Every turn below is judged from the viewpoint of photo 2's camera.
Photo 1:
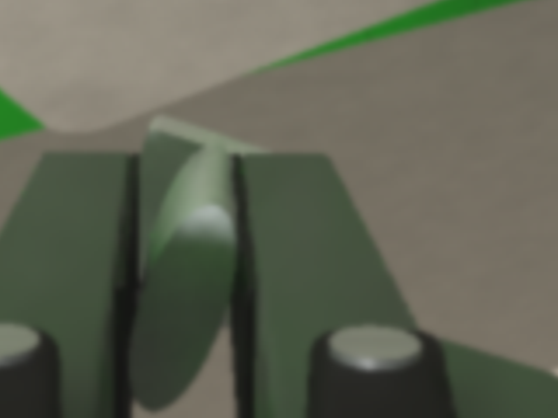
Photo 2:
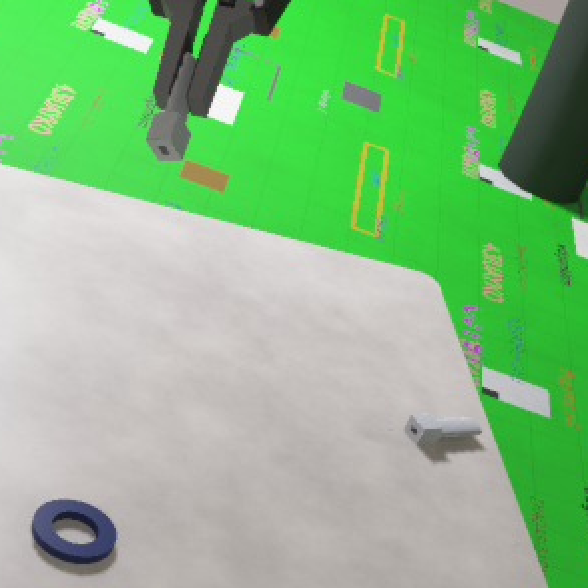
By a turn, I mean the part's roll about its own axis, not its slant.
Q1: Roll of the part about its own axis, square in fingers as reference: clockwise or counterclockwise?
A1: counterclockwise

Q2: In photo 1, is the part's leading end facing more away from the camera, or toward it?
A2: away
